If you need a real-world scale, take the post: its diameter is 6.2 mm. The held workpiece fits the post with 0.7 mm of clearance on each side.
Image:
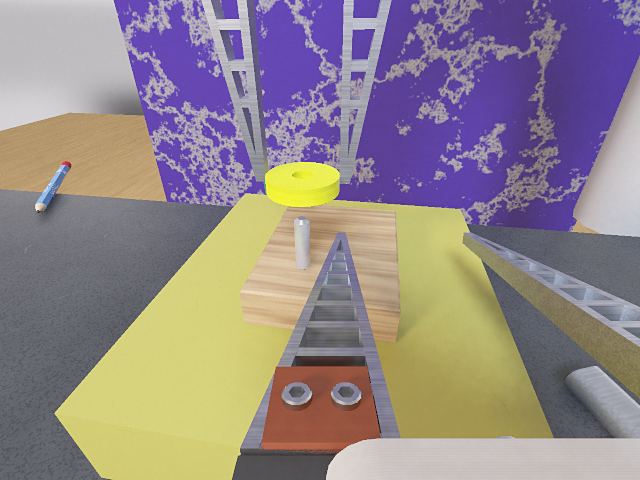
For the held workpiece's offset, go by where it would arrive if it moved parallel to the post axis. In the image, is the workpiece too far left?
No
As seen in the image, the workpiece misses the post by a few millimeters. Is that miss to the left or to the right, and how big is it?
To the right, 0.9 mm
